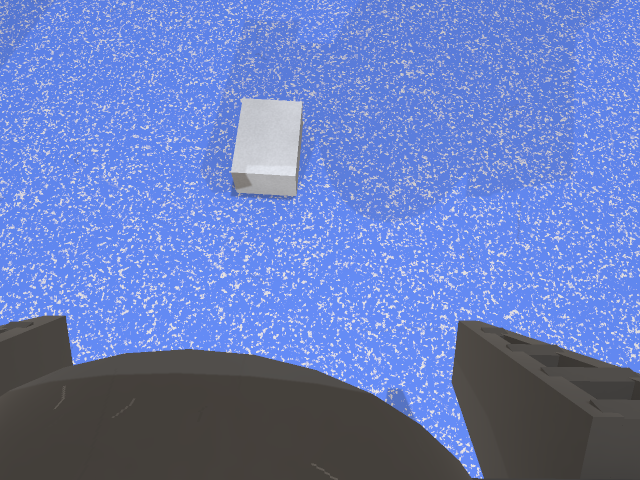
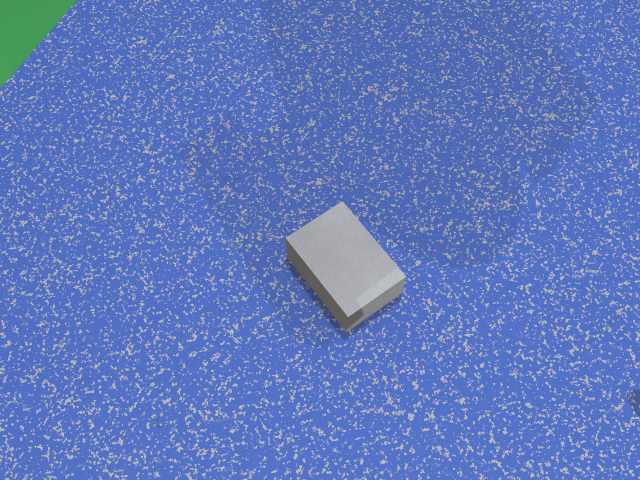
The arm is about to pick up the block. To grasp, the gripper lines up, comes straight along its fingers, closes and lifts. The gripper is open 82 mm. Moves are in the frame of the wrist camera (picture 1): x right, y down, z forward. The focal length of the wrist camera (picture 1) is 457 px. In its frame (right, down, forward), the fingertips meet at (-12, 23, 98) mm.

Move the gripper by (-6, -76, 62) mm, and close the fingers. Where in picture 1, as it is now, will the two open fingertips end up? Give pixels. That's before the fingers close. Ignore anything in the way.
(151, 87) and (386, 91)

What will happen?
The fingers miss it, and close on air.
